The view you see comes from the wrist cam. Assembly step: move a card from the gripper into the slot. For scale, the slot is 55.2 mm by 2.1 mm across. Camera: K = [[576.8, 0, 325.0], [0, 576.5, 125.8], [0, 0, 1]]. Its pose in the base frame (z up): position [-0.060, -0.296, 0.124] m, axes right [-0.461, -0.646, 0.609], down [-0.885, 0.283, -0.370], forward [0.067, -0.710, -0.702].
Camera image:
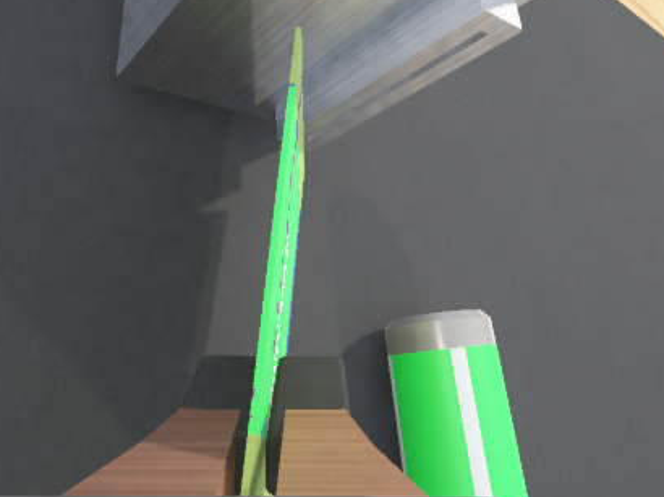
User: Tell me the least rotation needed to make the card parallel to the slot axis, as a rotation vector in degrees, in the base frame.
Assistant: [0, 0, 9]

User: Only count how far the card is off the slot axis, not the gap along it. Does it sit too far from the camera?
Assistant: No.

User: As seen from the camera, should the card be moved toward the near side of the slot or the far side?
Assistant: far

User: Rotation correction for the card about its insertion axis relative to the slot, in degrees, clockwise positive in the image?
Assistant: +36

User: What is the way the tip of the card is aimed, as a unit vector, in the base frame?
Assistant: [0.76, -0.65, 0.00]

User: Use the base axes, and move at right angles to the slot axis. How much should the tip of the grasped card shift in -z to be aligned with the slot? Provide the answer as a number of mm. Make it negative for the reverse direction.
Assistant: -9.4

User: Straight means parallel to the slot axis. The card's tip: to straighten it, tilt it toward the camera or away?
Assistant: Toward, by 6°.

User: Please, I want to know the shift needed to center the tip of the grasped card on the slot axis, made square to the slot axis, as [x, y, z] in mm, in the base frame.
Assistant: [-7.3, -12.0, 9.4]

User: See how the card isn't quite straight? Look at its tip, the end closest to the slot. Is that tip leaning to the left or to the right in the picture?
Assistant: Right

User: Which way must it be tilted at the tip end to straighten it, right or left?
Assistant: left

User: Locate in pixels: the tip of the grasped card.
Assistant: (301, 112)

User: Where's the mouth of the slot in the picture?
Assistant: (380, 95)

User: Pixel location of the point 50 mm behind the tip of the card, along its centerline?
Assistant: (274, 373)

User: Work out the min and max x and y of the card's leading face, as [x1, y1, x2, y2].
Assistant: [296, 31, 304, 167]

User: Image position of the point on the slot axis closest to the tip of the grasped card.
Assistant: (381, 110)

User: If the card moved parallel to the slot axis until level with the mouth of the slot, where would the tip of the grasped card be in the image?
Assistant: (300, 97)

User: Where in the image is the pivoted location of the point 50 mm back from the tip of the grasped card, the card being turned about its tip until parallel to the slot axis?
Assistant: (312, 375)
